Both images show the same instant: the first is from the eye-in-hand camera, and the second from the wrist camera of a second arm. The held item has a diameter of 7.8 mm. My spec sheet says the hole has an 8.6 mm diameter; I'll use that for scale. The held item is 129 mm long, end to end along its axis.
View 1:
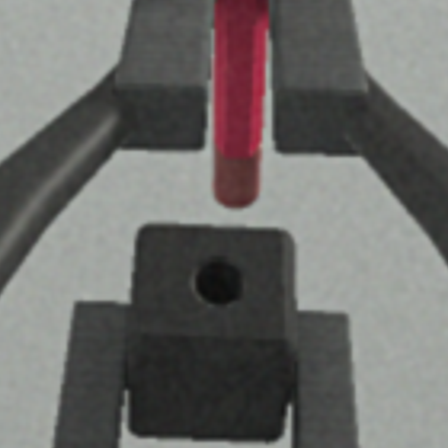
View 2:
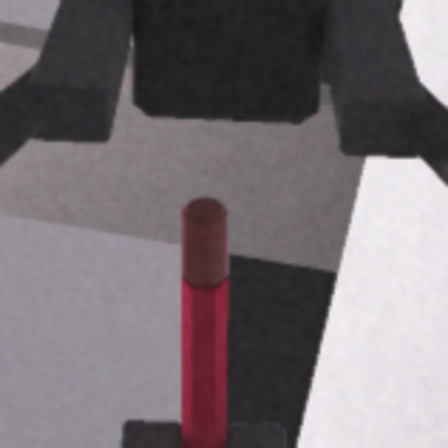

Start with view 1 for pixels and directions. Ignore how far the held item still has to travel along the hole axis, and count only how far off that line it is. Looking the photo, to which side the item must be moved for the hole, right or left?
Left
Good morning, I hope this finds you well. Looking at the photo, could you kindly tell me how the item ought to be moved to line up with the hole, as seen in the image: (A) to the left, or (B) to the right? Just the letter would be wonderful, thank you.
A
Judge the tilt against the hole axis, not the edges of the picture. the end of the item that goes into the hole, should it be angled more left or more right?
left
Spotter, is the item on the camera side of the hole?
No
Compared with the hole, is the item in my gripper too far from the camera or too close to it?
It's too far from the camera.
